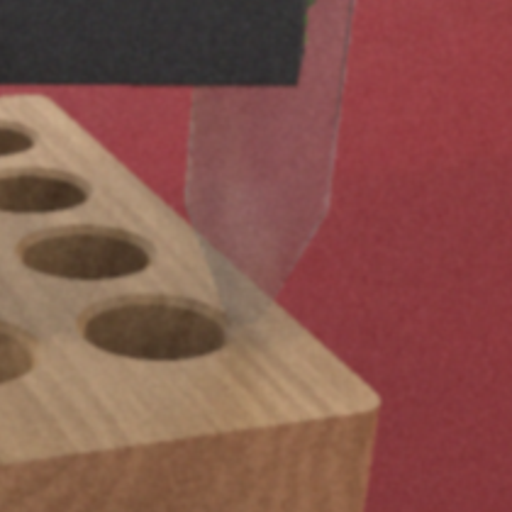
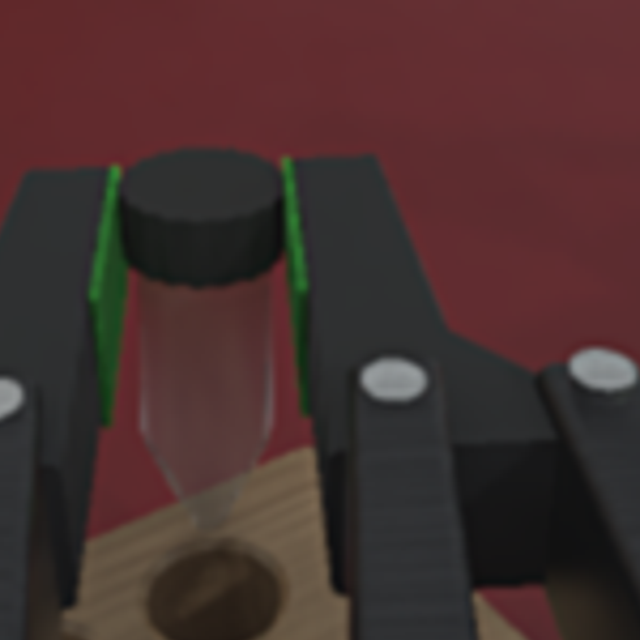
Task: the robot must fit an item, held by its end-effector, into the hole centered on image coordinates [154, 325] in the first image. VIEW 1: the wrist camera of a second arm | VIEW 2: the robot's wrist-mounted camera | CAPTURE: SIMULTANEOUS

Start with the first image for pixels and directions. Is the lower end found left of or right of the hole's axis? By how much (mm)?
9.2 mm right
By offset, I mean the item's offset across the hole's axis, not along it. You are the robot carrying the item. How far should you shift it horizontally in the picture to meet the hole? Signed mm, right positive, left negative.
-9.2 mm
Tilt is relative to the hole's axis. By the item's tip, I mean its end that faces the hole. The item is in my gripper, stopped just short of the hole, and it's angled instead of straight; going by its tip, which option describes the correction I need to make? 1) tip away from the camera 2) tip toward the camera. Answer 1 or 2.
2
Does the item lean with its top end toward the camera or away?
toward
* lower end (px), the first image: (244, 317)
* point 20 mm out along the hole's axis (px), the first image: (167, 143)
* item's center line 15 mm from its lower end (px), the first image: (258, 181)
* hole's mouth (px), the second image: (213, 591)
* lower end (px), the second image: (208, 520)
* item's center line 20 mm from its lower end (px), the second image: (206, 374)
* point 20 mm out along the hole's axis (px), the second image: (204, 441)
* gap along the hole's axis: 1.7 mm
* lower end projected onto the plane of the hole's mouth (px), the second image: (209, 532)
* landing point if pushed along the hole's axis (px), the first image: (242, 332)
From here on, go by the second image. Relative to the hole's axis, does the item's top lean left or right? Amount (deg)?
2.1° right
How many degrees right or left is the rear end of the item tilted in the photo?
2.1° right.
